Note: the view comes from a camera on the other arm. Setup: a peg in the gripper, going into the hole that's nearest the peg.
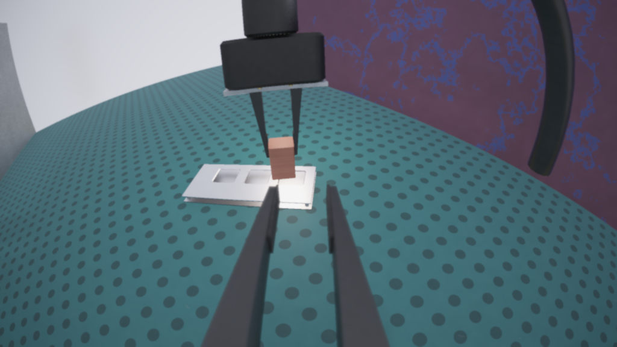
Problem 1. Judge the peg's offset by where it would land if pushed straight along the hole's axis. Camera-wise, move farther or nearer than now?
Nearer
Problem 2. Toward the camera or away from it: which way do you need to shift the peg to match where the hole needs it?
Toward
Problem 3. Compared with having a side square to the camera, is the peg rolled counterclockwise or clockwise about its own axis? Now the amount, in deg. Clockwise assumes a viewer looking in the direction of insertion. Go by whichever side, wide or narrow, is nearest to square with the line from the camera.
0.7° clockwise
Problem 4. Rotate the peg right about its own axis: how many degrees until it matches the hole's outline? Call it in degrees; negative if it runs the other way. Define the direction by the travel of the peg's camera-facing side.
-12.4
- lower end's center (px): [283, 172]
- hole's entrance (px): [292, 177]
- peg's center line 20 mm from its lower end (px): [282, 159]
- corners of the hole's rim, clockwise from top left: [282, 170], [305, 170], [302, 185], [277, 184]
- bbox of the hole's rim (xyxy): [277, 170, 305, 185]
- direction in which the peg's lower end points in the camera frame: [0.02, 0.84, 0.54]
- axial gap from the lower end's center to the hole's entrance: 0.001 m
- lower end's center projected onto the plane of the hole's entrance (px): [283, 173]
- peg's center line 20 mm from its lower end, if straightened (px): [282, 160]
